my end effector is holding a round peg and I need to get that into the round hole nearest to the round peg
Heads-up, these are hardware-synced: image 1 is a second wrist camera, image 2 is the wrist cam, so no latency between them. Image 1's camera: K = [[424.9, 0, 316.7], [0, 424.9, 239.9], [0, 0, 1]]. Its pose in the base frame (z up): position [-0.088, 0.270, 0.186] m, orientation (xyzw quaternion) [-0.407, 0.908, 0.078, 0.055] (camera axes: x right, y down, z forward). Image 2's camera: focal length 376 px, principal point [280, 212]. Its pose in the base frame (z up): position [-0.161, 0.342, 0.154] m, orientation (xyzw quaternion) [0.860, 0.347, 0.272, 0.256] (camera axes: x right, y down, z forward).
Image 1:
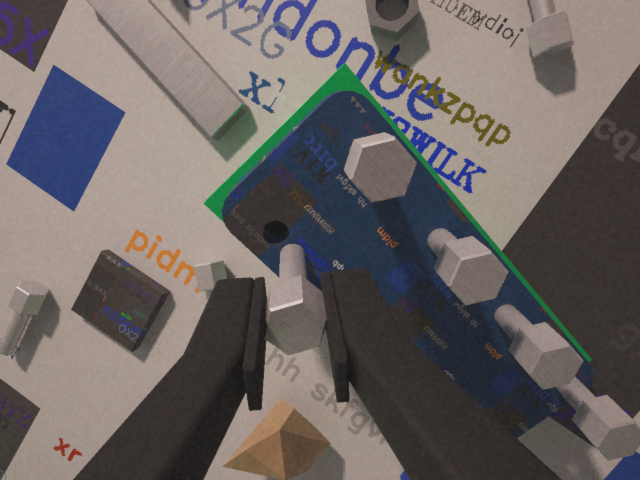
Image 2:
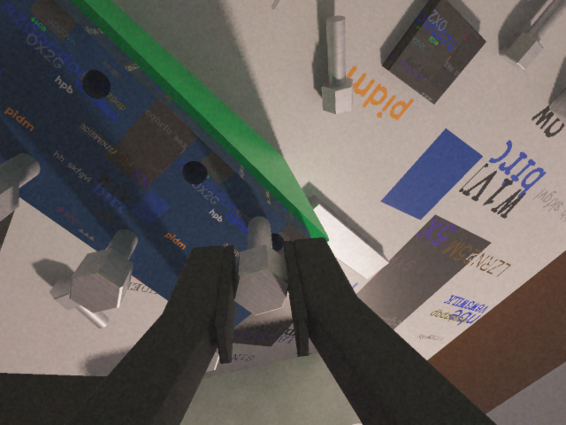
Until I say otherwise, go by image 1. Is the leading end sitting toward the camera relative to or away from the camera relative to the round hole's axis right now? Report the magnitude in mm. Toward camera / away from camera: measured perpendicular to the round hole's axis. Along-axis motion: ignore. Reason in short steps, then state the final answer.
Image 1: leading end at [292, 255], round hole at [275, 233]
Image 2: leading end at [259, 226], round hole at [273, 242]
Let g be the gap along the axis, d the offset away from image 1's camera, and s the offset to the right in image 1
s ≈ 5.2 mm
In image 1 it looks 6.0 mm out along the axis: 0.32 g + 0.95 d - 0.06 s = 6.0
In image 2 it looks -6.0 mm out along the axis: 0.52 g - 0.84 d - 0.14 s = -6.0
Solving: g = 0.4 mm, d = 6.5 mm
Answer: 6.5 mm away

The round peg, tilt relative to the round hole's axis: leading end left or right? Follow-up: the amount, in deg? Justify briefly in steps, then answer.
Leading end at [292, 255]
30 mm back along its center line: [294, 309]
If it were straight, that would be at [293, 302]
The difference has a component of 1.7 px right
At about 4.31 px/mm, that's 1.7 / 4.31 = 0.4 mm
Its tail end leans asin(0.4 / 30) = 1° that way, so its leading end points left
Answer: 1° left

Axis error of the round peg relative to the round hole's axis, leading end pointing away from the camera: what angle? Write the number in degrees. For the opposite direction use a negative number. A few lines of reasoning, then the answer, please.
If it were straight, the round peg would be seen about 21° from end-on
It's seen about 25° from end-on
Its tail end leans 25 - 21 = 4° away from the camera, so its leading end points toward the camera
Answer: -4
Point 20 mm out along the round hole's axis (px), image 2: [277, 277]
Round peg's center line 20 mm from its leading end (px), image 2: [260, 256]
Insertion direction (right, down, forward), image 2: [-0.08, -0.45, 0.89]
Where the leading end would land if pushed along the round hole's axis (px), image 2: [259, 225]
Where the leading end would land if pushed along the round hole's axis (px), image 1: [292, 254]

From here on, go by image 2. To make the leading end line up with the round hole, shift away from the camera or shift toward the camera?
Away

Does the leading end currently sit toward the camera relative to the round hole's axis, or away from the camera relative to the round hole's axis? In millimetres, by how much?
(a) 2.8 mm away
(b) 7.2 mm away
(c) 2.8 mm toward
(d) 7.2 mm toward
d
